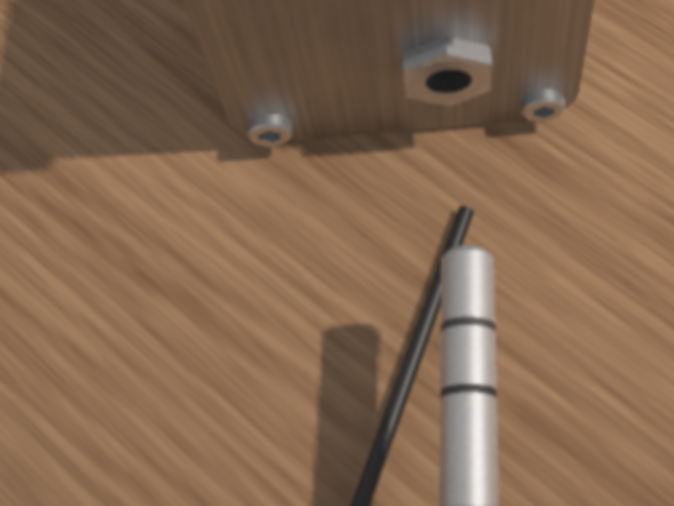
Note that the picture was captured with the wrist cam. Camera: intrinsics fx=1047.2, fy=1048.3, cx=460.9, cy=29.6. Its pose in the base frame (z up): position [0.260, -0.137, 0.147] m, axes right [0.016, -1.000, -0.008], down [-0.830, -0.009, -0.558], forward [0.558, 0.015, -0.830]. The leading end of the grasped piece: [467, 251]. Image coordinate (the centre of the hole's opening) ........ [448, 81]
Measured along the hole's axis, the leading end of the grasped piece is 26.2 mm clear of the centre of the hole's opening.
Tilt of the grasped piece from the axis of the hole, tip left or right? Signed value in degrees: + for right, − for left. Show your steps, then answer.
Tip at [467, 251]
20 mm back along its center line: [468, 423]
If it were straight, that would be at [485, 421]
The difference has a component of 17.1 px left
At about 8.99 px/mm, that's 17.1 / 8.99 = 1.9 mm
Its tail end leans asin(1.9 / 20) = 5° that way, so its tip points right
Answer: 5
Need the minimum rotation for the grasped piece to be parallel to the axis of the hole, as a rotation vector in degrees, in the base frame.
[0, 1, 5]
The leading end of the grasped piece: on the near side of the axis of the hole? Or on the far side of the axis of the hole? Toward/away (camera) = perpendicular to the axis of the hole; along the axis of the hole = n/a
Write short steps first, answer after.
Tip at [467, 251], hole at [448, 81]
Gap along the axis ≈ 26.2 mm
Pushed straight in, it lands at [448, 69]
Its miss has a component of 11.5 px to the near side
Scale that way ≈ 3.81 px/mm
Offset = 11.5 / 3.81 = 3.0 mm
Answer: near side
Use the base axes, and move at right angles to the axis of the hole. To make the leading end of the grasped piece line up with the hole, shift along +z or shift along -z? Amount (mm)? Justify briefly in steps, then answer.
Move right ≈ -0.1 mm, along [0.11, -0.99, 0.04]
Move to the far side ≈ 3.0 mm, along [0.00, -0.04, -1.00]
z: -0.1 × 0.04 + 3.0 × -1.0 = -3.0 mm
Answer: 3.0 mm -z
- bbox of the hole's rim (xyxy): [424, 68, 471, 93]
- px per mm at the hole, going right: 7.2
